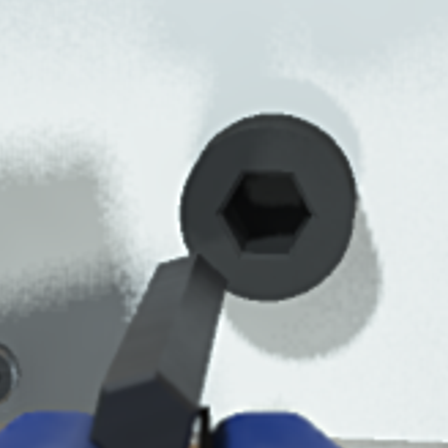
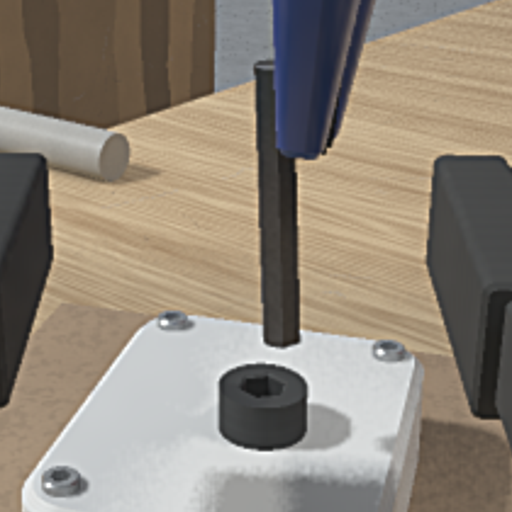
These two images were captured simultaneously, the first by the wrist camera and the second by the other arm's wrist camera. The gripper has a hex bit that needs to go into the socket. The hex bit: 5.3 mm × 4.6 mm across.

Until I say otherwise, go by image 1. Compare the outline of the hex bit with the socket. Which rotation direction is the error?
Counterclockwise

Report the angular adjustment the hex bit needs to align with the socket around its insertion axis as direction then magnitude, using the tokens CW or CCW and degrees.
CW 17

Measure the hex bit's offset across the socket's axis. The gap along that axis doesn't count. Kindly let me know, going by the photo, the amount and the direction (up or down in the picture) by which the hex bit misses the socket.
Down, 3 mm

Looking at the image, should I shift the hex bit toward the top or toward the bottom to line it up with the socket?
Shift it toward the top of the image.

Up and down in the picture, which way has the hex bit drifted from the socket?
Down

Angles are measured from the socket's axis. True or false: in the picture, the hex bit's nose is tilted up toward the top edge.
False

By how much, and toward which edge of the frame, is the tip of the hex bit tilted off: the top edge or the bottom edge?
3° toward the bottom edge

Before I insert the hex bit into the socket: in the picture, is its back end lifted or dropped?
Lifted

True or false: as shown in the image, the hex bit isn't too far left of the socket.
False

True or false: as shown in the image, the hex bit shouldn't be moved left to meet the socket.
True

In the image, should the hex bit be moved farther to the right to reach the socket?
Yes

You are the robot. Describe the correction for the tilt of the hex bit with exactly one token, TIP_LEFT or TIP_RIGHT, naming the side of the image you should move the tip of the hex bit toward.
TIP_RIGHT
